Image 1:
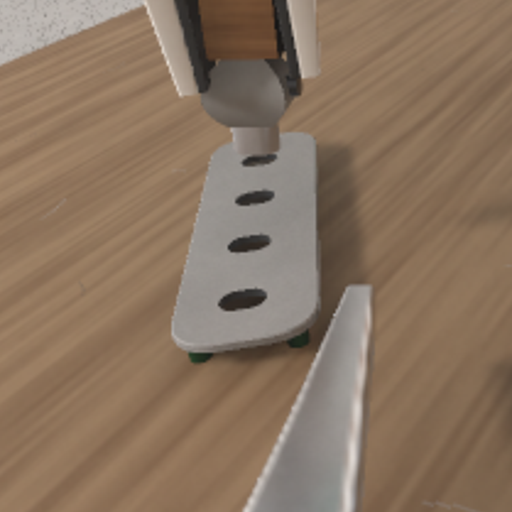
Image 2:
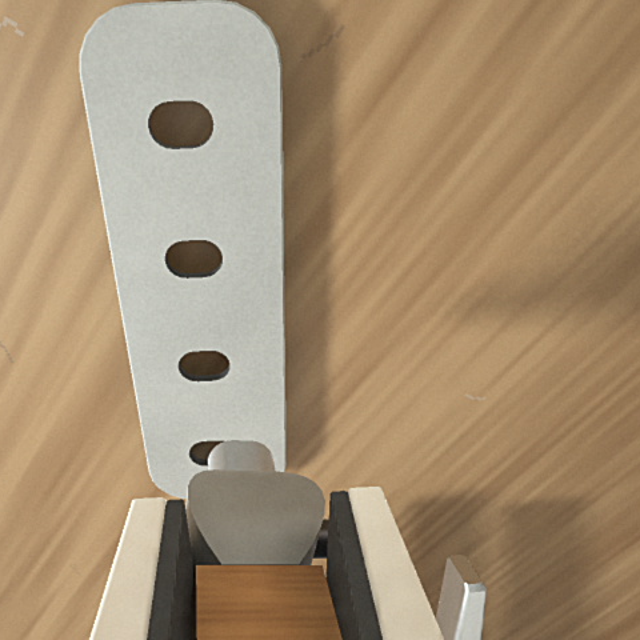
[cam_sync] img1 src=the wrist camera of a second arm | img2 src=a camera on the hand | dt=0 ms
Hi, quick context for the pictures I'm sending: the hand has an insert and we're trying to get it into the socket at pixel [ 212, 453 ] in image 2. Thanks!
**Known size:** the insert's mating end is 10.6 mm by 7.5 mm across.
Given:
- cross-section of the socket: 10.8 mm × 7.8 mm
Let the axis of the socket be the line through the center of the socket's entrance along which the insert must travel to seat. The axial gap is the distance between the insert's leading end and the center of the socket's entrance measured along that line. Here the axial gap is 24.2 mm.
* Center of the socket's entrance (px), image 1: [242, 299]
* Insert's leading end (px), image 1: [258, 150]
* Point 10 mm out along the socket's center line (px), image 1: [232, 261]
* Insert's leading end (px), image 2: [240, 458]
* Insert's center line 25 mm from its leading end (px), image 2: [260, 611]
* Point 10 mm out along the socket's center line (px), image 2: [210, 490]
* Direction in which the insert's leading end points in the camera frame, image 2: [-0.11, -0.36, 0.93]
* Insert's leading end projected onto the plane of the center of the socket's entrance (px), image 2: [239, 366]
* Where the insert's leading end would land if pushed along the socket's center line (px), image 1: [278, 240]
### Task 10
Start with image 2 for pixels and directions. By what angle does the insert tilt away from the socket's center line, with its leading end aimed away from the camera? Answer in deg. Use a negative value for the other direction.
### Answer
4
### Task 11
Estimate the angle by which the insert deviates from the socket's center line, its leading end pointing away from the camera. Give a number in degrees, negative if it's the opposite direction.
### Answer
4
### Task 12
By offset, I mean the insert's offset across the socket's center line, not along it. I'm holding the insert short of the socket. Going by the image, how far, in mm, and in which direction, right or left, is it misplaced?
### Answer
5.3 mm, right
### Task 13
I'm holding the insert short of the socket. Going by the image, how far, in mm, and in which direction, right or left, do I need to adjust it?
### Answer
5.3 mm, left
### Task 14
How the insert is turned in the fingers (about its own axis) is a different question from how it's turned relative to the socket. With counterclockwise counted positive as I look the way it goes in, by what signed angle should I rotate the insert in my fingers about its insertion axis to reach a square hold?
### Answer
11°
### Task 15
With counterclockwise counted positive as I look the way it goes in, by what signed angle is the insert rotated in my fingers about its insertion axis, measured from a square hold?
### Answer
-11°
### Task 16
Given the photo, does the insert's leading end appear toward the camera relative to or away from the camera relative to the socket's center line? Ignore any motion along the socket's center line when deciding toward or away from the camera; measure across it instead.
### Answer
Toward
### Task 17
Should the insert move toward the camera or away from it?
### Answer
away
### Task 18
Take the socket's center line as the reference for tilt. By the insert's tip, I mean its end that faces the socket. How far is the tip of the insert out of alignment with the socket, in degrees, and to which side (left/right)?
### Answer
5 degrees, left
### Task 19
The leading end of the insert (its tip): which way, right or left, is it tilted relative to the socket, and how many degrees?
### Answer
Left, 5°
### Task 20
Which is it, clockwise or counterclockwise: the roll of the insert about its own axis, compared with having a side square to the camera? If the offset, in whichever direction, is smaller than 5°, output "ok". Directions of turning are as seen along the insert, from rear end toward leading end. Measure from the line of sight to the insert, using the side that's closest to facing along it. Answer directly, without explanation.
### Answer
Clockwise
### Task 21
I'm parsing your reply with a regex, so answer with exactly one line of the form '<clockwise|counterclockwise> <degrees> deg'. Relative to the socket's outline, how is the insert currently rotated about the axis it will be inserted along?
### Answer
clockwise 11 deg
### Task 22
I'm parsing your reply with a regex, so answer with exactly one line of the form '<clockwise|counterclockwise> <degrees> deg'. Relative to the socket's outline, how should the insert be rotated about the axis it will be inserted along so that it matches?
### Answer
counterclockwise 11 deg
